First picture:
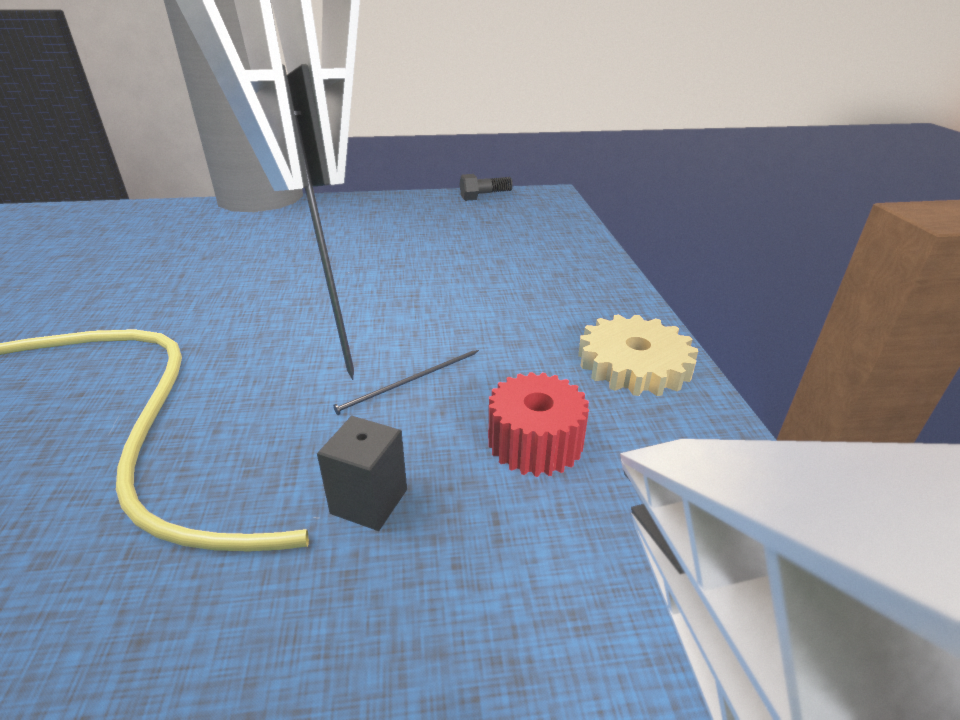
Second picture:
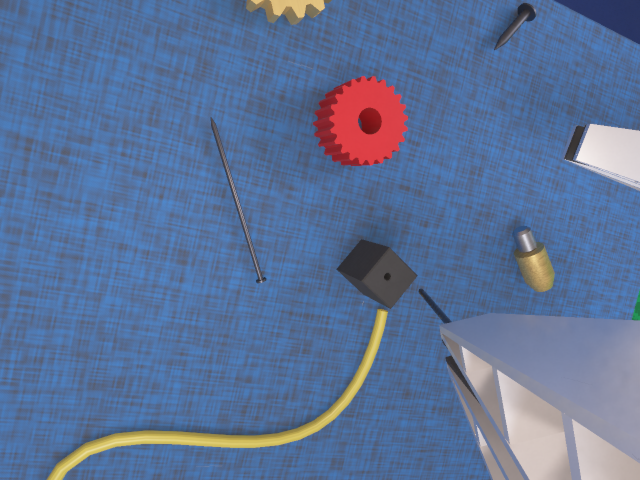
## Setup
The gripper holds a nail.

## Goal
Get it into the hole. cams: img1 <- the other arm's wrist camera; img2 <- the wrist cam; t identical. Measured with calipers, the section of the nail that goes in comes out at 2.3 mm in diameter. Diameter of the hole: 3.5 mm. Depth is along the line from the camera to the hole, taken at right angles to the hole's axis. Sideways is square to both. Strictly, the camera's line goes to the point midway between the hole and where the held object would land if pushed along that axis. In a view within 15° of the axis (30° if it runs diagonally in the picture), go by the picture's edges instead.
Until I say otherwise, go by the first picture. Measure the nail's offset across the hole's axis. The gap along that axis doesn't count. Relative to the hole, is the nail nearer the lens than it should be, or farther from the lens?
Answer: Nearer
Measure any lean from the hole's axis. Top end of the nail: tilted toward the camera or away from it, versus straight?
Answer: Away
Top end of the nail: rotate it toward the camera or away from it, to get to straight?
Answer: Toward
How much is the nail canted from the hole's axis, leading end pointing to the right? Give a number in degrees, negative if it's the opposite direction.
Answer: 4
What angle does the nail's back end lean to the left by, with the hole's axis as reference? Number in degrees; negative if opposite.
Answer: 4
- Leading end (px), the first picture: (352, 379)
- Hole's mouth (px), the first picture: (361, 436)
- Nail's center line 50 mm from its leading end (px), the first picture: (316, 219)
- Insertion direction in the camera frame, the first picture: [-0.01, 0.82, 0.57]
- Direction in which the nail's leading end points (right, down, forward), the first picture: [0.14, 0.94, 0.31]
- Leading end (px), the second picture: (419, 289)
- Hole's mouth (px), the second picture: (387, 276)
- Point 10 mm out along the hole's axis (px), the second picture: (398, 281)
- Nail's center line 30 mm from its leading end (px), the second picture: (439, 312)
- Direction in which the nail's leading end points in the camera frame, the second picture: [-0.02, -0.17, 0.99]
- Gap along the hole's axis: 25.1 mm
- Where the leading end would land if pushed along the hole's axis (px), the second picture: (390, 277)
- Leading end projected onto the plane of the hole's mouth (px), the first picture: (361, 438)
